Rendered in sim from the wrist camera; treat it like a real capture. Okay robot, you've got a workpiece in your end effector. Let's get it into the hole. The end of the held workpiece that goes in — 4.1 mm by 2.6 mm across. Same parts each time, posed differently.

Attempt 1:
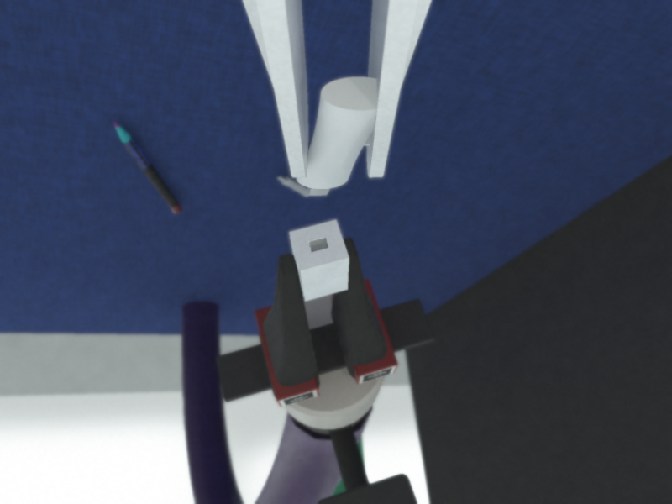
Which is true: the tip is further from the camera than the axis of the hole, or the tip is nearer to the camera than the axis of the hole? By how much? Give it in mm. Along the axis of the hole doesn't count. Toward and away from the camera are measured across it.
Further, 2.8 mm

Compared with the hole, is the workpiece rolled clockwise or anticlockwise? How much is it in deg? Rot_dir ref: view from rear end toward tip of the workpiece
Clockwise, 10.8°

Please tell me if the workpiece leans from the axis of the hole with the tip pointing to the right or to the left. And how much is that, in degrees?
Left, 8.3°

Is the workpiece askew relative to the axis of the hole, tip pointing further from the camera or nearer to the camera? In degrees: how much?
Further, 15.0°

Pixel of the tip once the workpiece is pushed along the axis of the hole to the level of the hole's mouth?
(319, 234)

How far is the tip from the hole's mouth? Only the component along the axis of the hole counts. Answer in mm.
21.9 mm

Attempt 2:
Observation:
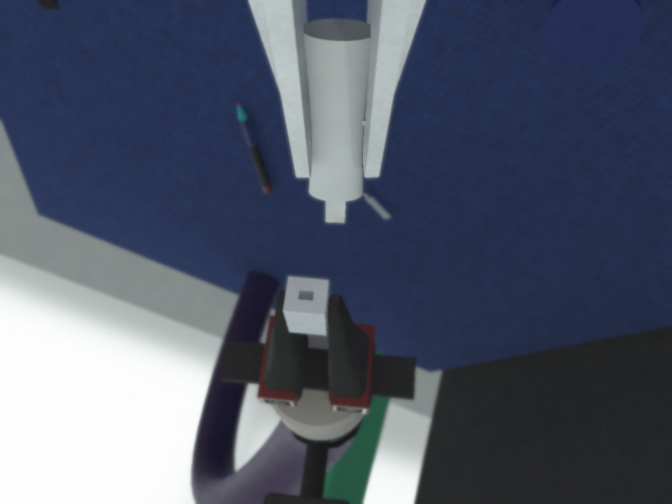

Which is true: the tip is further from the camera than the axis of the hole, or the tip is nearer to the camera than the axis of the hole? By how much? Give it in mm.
Nearer, 2.6 mm

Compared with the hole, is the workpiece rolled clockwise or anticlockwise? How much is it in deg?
Anticlockwise, 3.7°

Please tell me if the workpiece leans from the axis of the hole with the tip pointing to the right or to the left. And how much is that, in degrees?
Left, 1.5°

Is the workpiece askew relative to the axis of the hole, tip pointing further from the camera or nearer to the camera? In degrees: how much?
Nearer, 6.5°

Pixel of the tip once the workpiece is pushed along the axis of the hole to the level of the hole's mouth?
(336, 300)

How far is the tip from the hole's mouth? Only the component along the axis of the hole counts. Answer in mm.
53.0 mm

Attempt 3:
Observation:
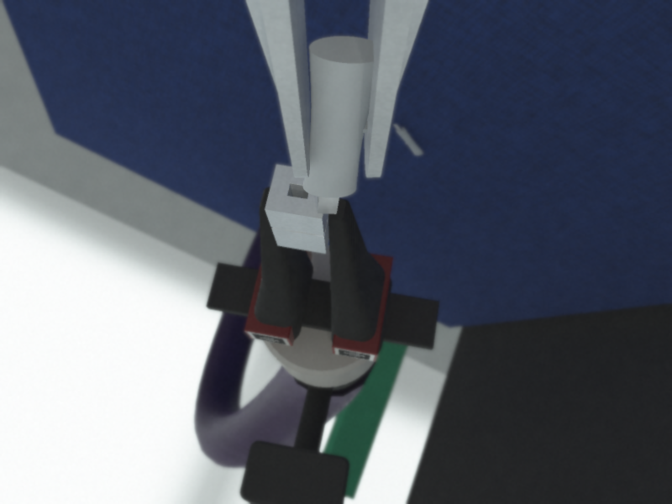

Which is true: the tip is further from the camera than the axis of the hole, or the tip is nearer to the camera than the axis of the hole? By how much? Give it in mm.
Nearer, 5.3 mm

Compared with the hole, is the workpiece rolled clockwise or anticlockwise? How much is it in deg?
Anticlockwise, 10.8°

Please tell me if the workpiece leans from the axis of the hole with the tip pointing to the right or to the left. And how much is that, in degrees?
Left, 6.2°

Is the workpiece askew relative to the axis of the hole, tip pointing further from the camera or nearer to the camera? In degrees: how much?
Nearer, 3.5°

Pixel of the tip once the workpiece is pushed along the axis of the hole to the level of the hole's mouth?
(327, 209)

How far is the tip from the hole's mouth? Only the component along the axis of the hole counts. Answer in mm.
0.4 mm

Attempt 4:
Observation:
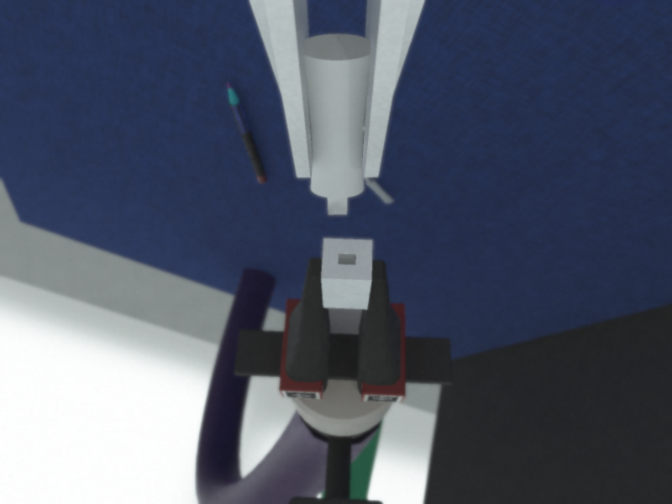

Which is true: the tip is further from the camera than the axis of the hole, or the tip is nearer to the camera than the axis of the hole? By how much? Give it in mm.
Further, 1.0 mm

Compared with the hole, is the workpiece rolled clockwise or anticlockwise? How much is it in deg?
Anticlockwise, 2.6°

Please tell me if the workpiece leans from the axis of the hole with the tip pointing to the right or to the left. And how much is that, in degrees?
0.0°

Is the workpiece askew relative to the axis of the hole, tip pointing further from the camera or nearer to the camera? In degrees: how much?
0.0°

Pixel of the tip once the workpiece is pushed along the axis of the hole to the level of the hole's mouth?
(337, 254)

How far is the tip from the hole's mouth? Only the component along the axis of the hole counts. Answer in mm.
23.8 mm

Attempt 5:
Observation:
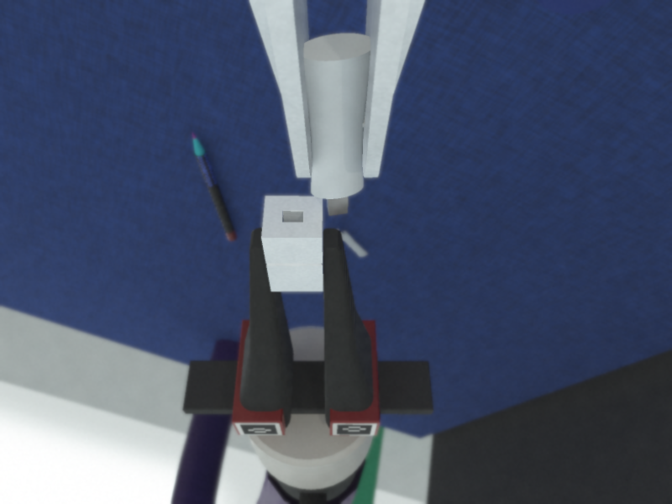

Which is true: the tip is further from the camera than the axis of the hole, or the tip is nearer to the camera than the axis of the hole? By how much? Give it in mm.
Further, 1.1 mm

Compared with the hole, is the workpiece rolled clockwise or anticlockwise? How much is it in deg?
Anticlockwise, 9.3°

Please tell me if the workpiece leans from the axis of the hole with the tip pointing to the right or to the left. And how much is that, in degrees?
Right, 1.2°

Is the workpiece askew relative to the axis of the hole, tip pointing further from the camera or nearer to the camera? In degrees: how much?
Further, 8.8°

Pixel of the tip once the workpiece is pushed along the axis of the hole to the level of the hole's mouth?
(337, 210)

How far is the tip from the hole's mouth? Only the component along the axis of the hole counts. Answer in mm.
0.4 mm

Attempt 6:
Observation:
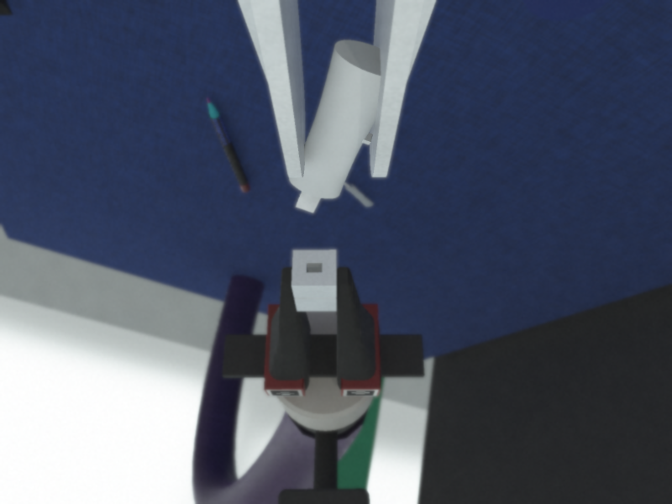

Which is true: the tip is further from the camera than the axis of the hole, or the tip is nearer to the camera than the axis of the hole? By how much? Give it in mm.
Nearer, 3.0 mm

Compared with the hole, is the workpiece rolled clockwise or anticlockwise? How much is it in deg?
Clockwise, 13.4°

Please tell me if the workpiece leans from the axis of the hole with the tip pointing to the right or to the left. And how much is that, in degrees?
Left, 14.0°

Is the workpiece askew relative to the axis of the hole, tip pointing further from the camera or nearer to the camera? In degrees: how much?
Further, 4.4°

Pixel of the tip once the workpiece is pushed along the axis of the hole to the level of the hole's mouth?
(313, 277)

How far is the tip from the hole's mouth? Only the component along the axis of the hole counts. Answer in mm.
41.5 mm

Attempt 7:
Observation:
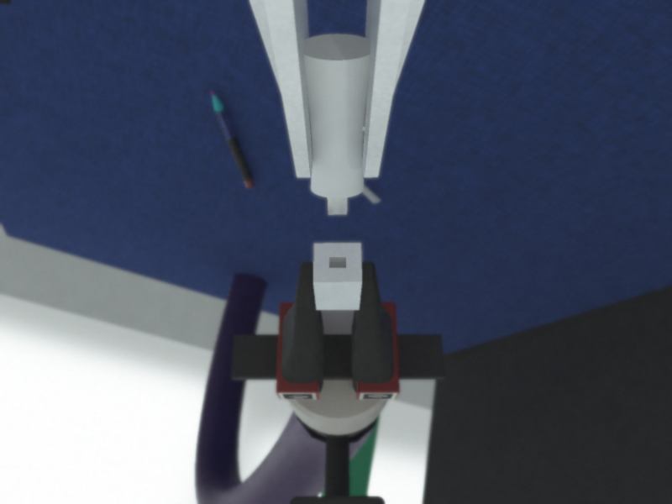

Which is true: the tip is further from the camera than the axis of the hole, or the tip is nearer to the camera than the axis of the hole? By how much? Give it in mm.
0.0 mm

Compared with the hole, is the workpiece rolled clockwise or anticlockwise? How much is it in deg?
0.0°

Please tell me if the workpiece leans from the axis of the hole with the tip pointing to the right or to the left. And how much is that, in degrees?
0.0°

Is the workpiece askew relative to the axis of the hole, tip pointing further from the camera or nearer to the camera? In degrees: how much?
0.0°

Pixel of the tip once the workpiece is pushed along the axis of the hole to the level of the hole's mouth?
(337, 262)

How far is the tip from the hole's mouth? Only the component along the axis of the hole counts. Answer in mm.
28.4 mm

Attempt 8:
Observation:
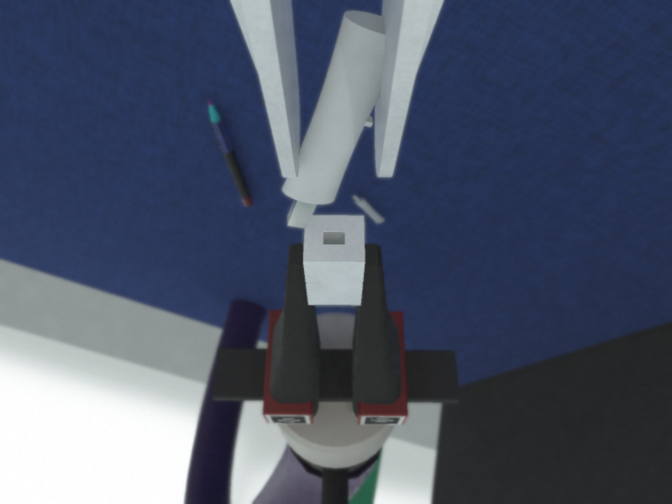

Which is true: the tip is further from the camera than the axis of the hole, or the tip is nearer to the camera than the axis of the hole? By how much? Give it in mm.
Further, 3.3 mm

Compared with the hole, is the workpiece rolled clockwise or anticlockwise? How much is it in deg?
Anticlockwise, 2.3°

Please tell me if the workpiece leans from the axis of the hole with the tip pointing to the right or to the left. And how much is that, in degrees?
Left, 19.0°

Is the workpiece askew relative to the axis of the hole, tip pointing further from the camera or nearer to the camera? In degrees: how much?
Nearer, 8.1°

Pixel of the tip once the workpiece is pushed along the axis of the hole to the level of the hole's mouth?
(297, 226)

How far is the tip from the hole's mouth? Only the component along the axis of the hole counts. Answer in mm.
1.6 mm
